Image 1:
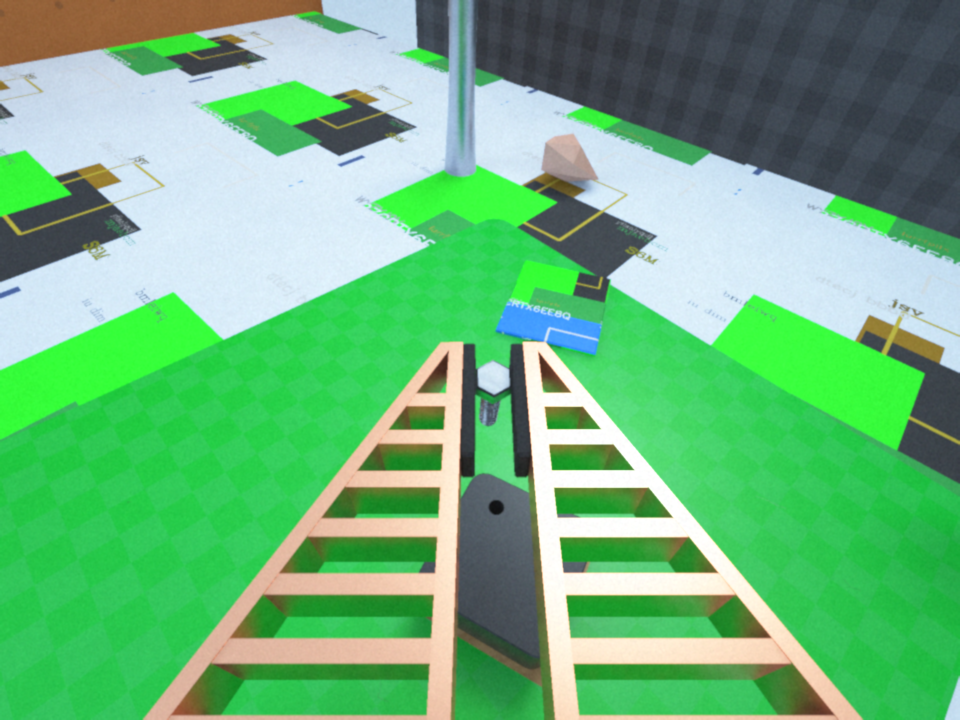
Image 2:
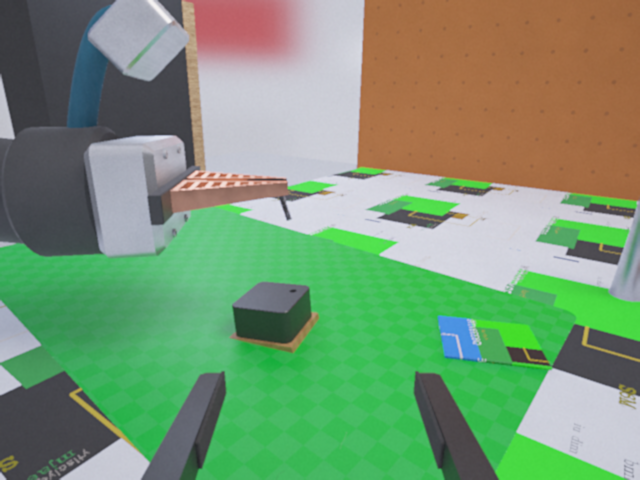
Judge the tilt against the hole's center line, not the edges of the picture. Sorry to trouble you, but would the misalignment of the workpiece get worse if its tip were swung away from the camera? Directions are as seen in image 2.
Yes
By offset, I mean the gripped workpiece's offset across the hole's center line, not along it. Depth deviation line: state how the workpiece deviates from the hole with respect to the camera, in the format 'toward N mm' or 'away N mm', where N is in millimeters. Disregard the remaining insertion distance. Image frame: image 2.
away 3.2 mm
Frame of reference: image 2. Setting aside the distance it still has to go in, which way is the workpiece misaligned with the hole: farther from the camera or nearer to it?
Farther
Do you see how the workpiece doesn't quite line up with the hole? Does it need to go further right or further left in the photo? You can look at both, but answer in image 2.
It needs to go further left.
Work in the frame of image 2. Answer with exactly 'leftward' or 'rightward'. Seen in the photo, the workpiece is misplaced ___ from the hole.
rightward
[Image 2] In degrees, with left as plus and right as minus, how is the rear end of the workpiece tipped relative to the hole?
+13.8°
